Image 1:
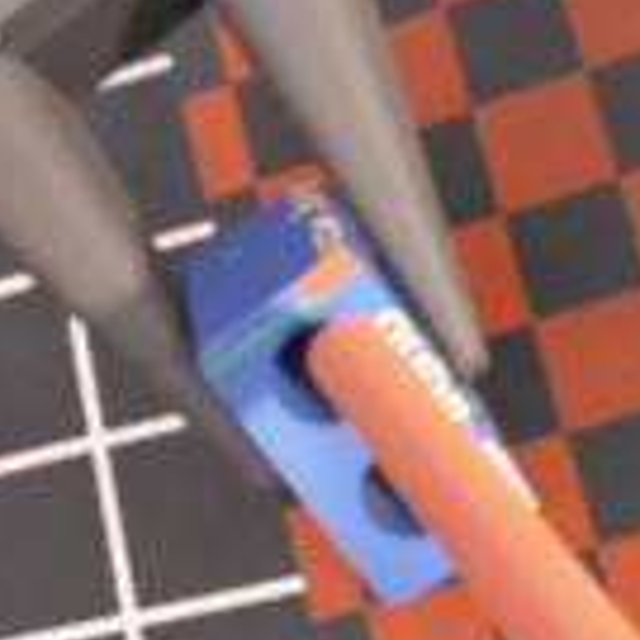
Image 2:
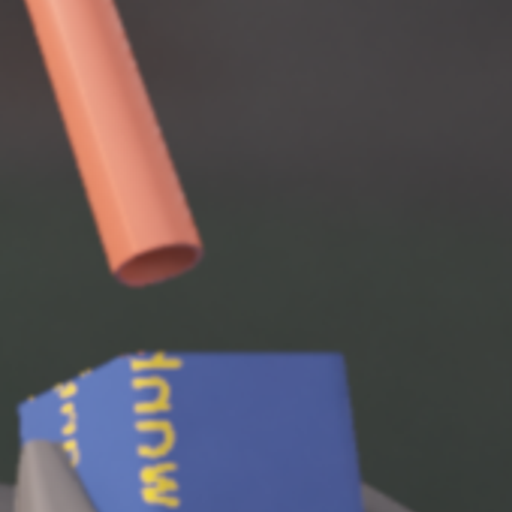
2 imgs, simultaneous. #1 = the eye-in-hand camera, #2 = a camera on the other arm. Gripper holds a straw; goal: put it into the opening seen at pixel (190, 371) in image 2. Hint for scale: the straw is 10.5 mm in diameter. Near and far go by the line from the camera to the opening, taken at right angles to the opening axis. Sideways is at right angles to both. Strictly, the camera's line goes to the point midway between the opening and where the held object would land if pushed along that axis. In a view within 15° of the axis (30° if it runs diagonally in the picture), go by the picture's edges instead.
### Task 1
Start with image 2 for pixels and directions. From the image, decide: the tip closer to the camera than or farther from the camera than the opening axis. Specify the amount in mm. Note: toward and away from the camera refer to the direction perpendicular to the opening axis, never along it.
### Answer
Closer, 7.4 mm
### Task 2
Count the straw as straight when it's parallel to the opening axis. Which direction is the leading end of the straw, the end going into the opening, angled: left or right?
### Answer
right
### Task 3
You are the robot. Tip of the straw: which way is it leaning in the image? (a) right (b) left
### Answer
a
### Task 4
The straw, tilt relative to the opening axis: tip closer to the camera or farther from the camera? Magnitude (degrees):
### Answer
Closer, 11°
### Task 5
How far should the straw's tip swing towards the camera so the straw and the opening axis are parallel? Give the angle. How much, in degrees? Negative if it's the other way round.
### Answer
-11
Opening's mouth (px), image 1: (326, 373)
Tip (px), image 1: (347, 352)
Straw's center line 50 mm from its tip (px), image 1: (523, 576)
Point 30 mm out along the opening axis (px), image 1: (360, 466)
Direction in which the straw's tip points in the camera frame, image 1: [-0.24, -0.54, 0.81]
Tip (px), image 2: (158, 264)
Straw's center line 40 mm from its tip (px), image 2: (72, 13)
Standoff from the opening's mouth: 12.4 mm
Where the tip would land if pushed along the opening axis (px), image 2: (168, 363)
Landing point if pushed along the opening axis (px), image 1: (334, 318)
